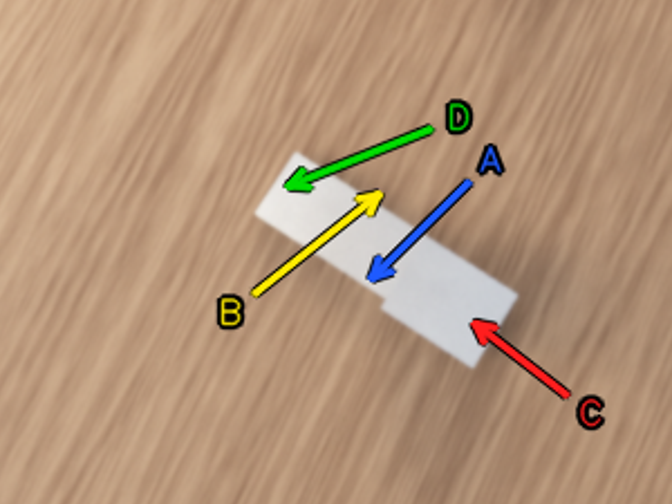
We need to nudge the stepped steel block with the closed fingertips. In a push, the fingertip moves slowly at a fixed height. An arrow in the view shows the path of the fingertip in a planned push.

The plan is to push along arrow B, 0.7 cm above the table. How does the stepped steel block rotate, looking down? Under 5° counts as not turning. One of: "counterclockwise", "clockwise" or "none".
clockwise
